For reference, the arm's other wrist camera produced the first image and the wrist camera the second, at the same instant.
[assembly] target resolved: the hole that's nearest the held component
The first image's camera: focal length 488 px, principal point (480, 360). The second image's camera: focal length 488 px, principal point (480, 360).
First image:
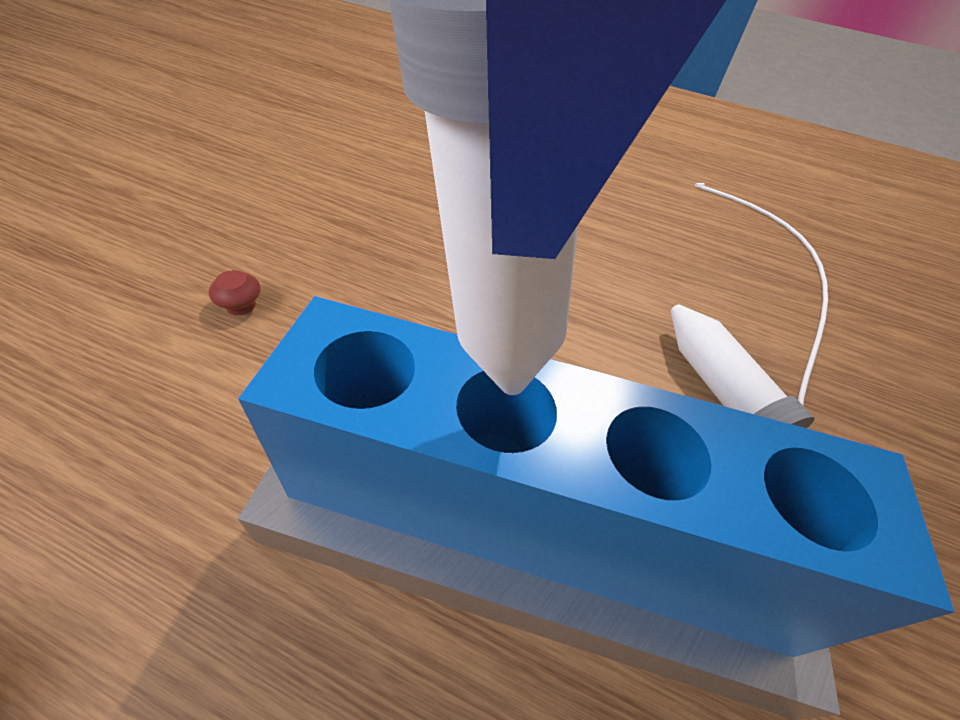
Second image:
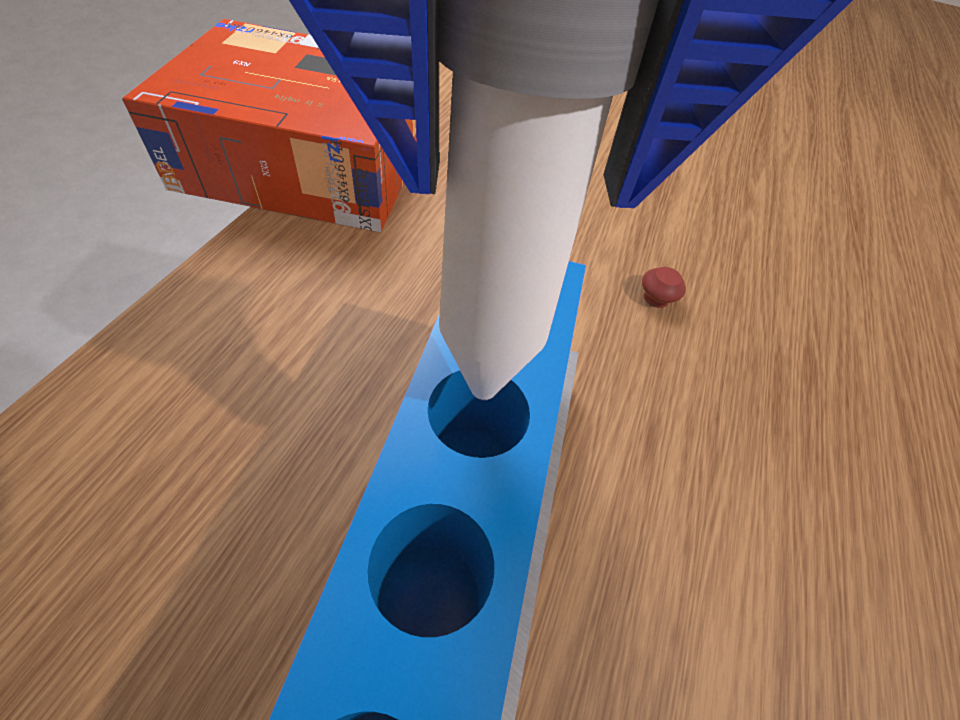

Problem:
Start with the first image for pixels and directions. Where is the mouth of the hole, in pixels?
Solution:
(507, 407)
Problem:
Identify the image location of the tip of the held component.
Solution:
(512, 385)
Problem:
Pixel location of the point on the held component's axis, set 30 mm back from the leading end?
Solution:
(510, 297)
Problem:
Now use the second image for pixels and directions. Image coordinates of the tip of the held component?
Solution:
(483, 390)
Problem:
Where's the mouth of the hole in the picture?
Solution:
(479, 410)
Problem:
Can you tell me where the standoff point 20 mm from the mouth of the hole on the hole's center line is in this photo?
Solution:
(487, 366)
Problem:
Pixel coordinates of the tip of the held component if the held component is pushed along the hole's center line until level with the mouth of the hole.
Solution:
(479, 410)
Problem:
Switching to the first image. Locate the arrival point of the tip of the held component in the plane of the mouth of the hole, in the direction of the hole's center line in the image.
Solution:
(507, 407)
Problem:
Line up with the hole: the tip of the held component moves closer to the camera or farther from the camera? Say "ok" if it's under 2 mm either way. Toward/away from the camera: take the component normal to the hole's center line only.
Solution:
ok
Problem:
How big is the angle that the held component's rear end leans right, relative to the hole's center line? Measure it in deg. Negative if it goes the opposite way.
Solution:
-9
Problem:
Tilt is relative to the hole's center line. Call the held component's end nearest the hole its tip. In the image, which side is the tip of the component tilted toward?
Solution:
Right
